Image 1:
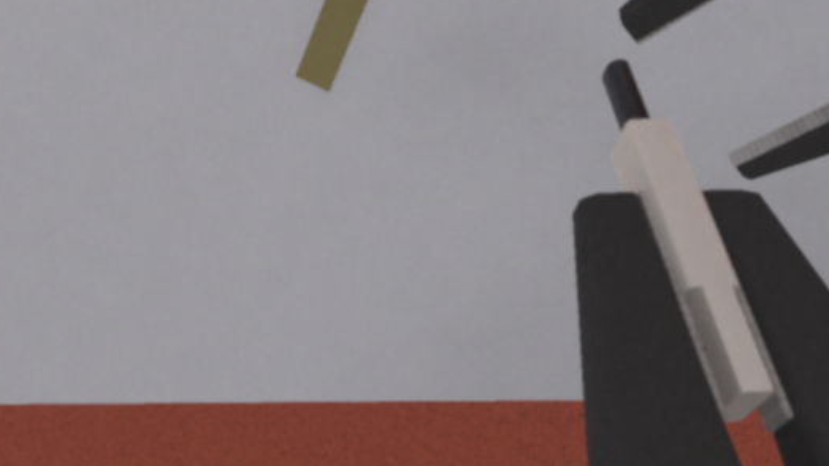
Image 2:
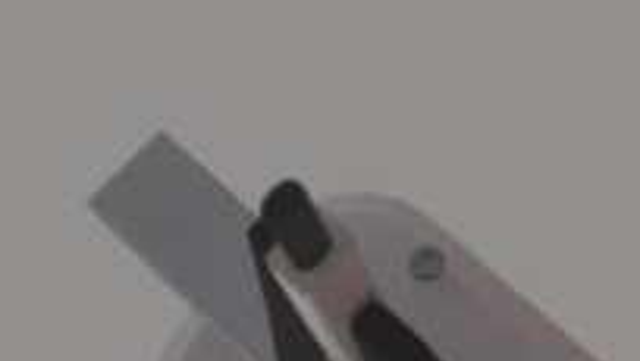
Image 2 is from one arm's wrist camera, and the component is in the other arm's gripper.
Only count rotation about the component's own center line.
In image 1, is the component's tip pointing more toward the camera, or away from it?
away
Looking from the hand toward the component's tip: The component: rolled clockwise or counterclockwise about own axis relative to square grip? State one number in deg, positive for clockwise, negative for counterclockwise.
0
